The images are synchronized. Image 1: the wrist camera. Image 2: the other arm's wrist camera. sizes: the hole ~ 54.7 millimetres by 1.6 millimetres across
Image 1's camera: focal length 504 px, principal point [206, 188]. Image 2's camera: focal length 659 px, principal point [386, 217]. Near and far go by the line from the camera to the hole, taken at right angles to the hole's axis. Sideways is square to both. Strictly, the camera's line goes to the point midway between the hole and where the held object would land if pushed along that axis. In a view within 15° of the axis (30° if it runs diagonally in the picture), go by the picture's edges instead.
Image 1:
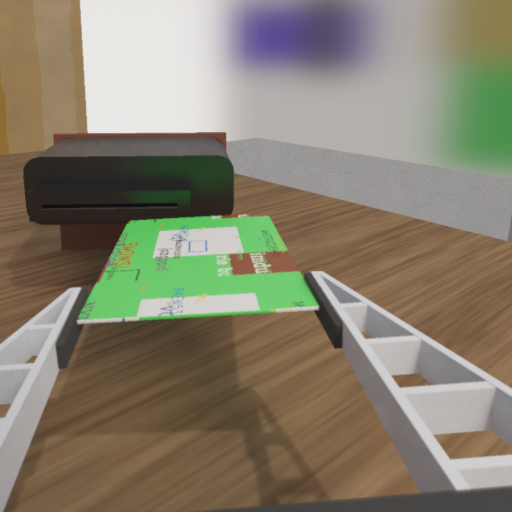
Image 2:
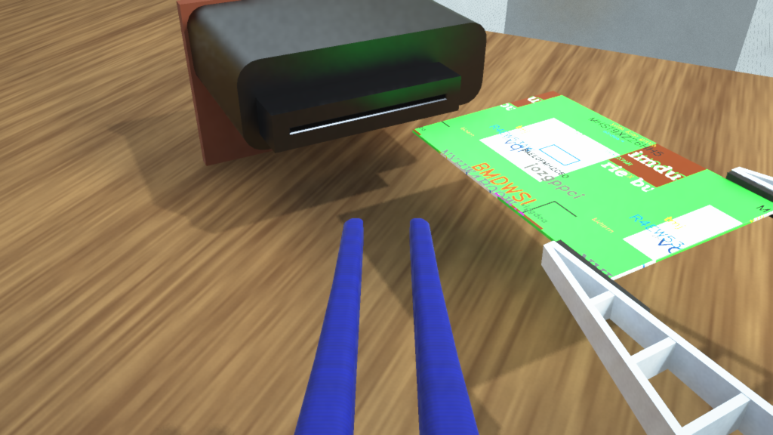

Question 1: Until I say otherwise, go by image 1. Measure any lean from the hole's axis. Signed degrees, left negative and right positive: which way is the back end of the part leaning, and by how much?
-2°

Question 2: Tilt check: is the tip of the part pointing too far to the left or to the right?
right

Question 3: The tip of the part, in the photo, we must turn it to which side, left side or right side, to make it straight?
left

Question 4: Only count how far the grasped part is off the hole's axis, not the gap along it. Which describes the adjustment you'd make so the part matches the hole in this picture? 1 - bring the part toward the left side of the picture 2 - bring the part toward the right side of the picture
1

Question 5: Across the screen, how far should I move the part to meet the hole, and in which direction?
35.2 mm to the left

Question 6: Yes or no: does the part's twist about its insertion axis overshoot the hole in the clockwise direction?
No

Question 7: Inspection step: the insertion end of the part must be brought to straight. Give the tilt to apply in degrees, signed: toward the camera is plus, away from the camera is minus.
2°

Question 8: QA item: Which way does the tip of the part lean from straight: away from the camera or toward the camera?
The tip leans 2° away from the camera.
